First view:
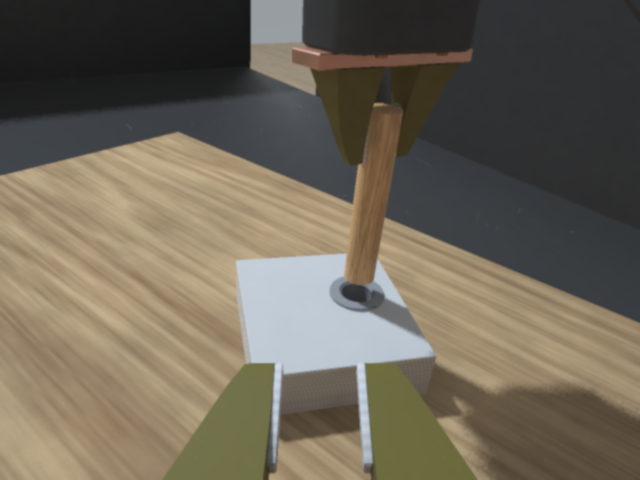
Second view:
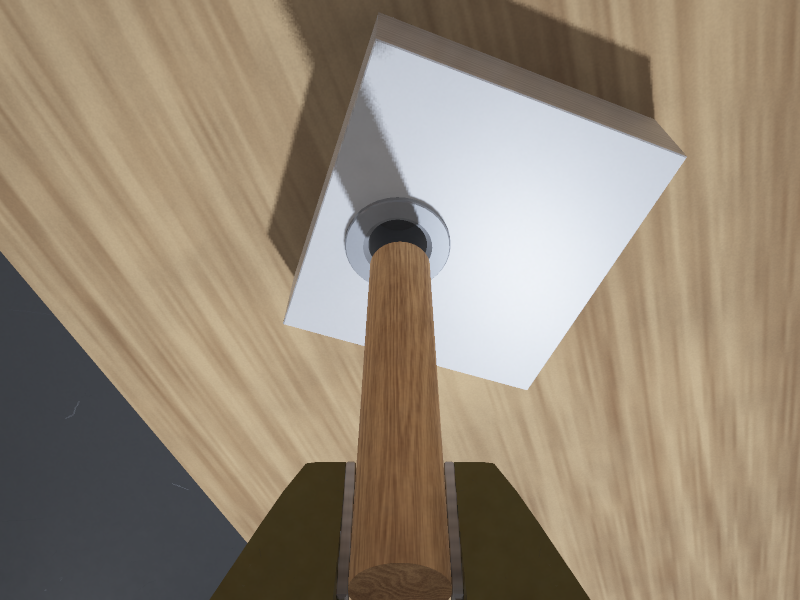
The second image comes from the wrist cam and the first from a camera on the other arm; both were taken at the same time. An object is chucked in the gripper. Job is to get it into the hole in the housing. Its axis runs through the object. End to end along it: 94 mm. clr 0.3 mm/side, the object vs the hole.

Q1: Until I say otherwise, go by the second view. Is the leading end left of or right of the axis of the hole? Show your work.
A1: Leading end at (399, 267), hole at (397, 247)
Gap along the axis ≈ 11.1 mm
Pushed straight in, it lands at (399, 246)
Its miss has a component of 2.3 px right
Scale that way ≈ 3.37 px/mm
Offset = 2.3 / 3.37 = 0.7 mm
Answer: Right
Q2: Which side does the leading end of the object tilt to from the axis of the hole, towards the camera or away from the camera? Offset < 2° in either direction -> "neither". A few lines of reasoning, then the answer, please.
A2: If it were straight, the object would be seen about 34° from end-on
It's seen about 34° from end-on
Its back end leans 34 - 34 = 0°
Answer: neither
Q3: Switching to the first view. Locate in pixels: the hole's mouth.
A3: (356, 291)
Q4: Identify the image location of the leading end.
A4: (359, 276)
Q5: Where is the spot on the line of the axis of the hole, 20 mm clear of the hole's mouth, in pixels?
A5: (361, 262)
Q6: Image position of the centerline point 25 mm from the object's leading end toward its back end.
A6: (364, 237)
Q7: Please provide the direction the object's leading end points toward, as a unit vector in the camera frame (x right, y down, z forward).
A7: [-0.08, 0.85, 0.52]
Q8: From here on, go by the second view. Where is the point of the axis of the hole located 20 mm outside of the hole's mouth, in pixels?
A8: (397, 287)
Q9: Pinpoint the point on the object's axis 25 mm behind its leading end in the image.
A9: (399, 323)
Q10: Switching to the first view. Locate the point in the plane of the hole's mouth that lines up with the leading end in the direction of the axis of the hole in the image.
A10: (356, 291)
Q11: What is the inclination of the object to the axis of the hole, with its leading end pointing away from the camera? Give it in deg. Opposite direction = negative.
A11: 0
